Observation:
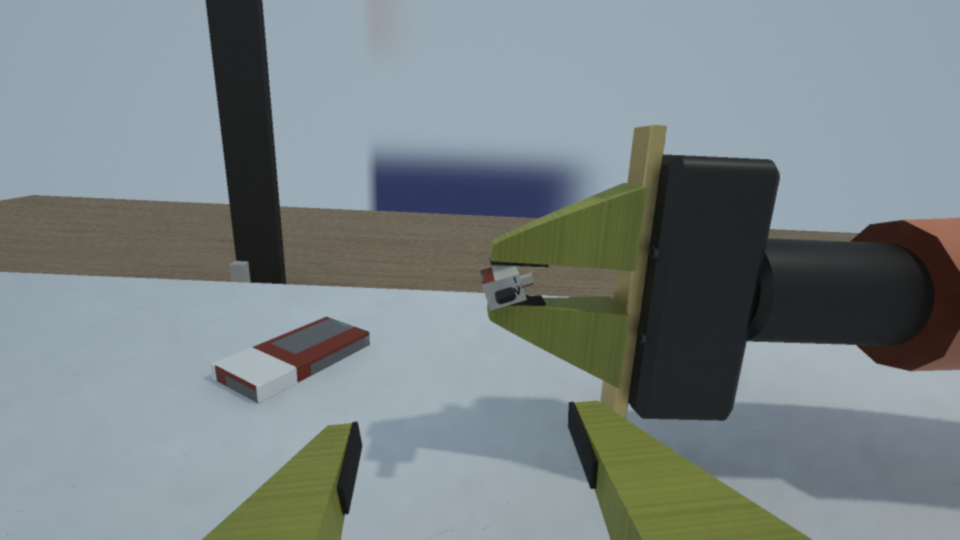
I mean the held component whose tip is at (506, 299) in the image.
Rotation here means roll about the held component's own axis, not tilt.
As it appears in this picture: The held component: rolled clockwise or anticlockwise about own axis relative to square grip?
anticlockwise

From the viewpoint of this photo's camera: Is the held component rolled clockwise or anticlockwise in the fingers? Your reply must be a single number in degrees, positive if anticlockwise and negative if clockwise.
19

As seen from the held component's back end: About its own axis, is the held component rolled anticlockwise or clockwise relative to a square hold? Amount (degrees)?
clockwise, 19°

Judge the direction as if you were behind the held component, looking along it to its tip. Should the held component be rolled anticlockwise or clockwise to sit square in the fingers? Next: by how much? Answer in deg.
anticlockwise, 19°
